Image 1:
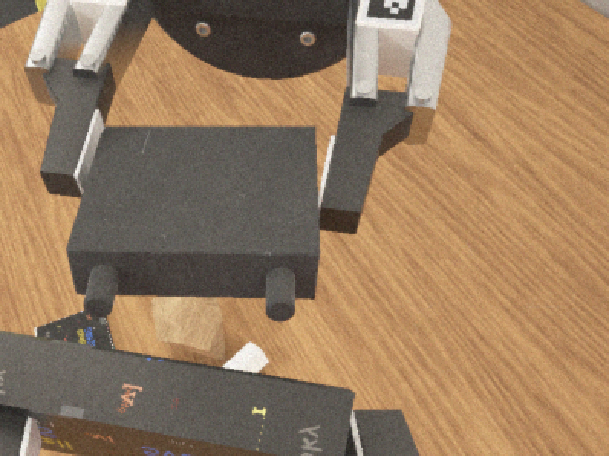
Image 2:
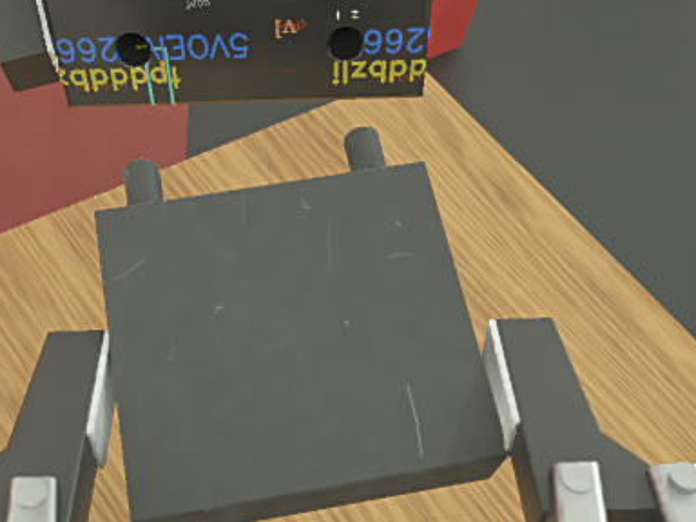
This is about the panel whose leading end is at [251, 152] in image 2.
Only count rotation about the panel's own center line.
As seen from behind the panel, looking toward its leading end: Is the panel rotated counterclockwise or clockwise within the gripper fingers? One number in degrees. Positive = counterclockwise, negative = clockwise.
-1.5
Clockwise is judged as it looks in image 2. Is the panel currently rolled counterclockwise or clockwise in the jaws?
clockwise
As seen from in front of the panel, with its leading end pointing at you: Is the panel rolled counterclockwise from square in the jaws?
yes
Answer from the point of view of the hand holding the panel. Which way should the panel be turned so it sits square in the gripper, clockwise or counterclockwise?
counterclockwise
